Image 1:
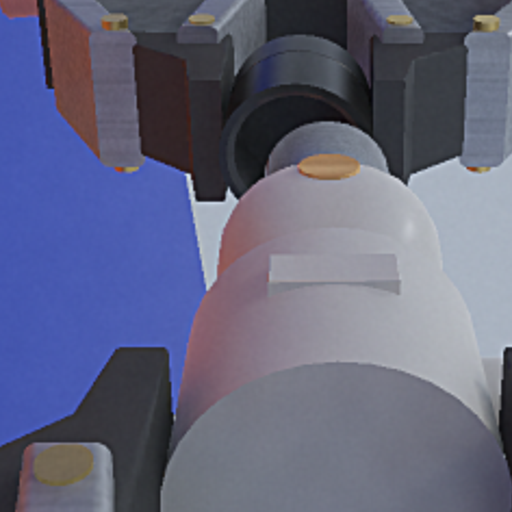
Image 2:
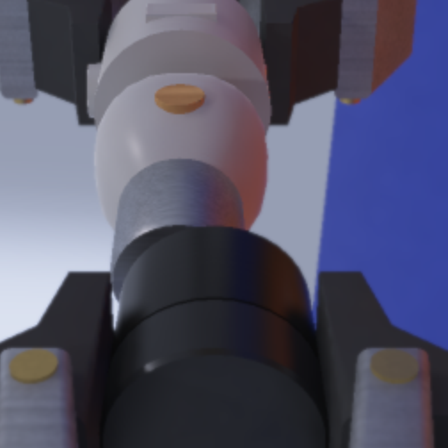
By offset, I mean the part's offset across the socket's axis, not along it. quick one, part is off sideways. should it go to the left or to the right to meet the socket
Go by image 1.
to the left
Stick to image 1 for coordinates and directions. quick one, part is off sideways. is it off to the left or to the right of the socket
to the right
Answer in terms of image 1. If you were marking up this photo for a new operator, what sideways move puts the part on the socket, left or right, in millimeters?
Left, 4.8 mm
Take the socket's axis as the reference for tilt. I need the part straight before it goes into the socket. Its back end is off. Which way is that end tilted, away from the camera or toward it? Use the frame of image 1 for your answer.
Toward the camera.
